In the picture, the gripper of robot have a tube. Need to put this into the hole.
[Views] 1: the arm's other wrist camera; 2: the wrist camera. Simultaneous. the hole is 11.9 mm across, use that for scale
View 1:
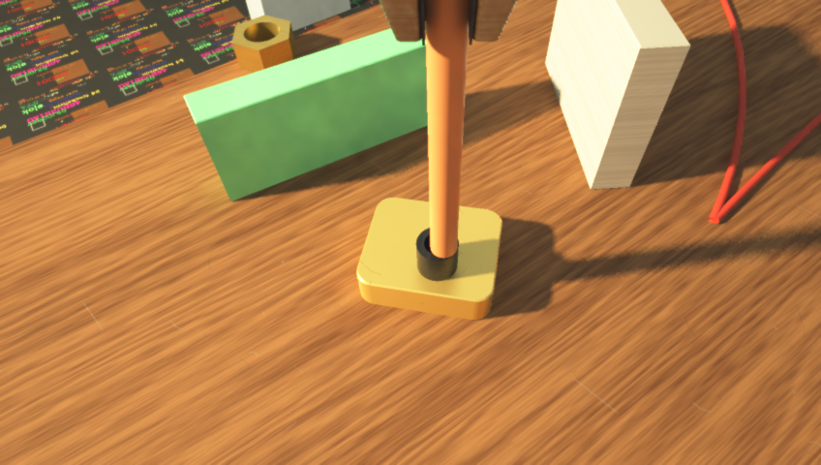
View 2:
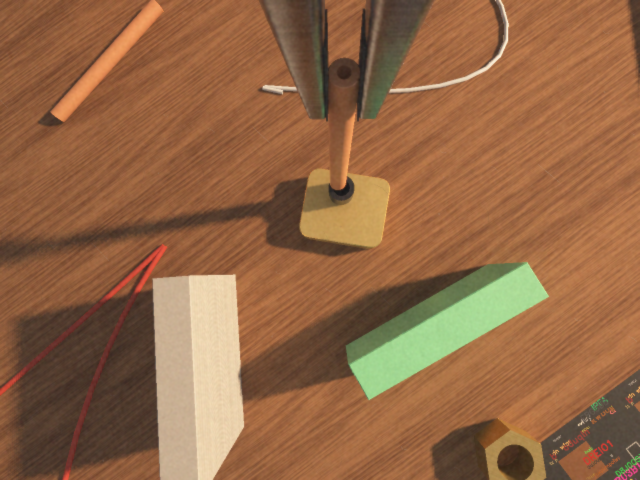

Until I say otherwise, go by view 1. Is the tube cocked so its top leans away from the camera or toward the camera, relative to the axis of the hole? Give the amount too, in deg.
2° toward

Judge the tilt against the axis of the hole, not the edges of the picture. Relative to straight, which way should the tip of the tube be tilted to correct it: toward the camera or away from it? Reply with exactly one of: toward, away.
toward

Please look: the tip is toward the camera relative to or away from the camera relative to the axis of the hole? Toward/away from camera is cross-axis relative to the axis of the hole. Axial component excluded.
Toward

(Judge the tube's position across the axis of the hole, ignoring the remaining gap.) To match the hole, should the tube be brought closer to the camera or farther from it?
Farther

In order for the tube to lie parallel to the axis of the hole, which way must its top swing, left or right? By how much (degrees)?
1° right

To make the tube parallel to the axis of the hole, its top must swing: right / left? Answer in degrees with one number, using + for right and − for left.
1

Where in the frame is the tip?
x=443, y=246

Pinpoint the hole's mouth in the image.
x=437, y=243

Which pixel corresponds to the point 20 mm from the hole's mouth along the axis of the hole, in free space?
x=437, y=213

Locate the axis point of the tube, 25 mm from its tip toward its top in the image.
x=444, y=210

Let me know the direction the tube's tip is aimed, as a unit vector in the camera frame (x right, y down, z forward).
[0.04, 0.58, 0.81]

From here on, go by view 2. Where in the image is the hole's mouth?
x=341, y=187

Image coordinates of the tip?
x=337, y=182

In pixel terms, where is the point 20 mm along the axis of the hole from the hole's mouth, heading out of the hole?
x=342, y=180

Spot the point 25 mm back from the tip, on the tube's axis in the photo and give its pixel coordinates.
x=338, y=170

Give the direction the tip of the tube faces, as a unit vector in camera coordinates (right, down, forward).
[0.04, 0.12, 0.99]

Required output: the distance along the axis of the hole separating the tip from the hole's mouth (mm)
2.3

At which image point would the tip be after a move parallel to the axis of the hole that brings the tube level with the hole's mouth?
x=337, y=182

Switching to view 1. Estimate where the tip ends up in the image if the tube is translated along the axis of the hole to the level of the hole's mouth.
x=443, y=249
